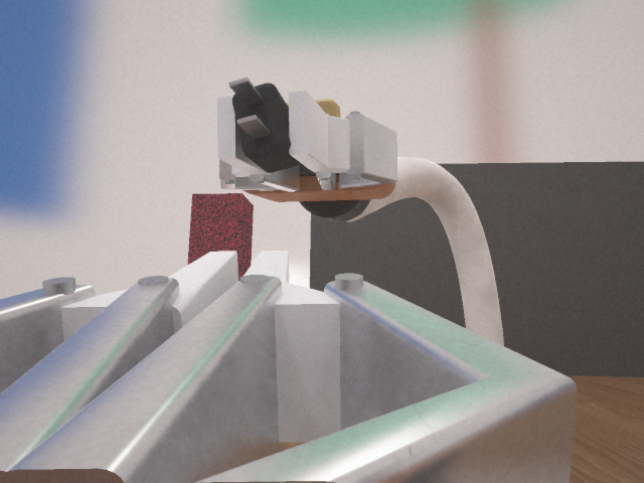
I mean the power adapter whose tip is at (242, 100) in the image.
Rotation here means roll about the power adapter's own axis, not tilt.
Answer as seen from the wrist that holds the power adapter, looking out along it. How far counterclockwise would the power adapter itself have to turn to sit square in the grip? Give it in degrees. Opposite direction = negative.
+13
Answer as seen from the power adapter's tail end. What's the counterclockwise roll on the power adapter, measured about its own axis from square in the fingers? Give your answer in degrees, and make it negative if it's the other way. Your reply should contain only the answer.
-13
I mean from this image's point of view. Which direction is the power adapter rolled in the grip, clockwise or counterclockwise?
counterclockwise
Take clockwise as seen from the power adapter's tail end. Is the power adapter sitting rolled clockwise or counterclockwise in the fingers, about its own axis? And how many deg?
clockwise, 13°
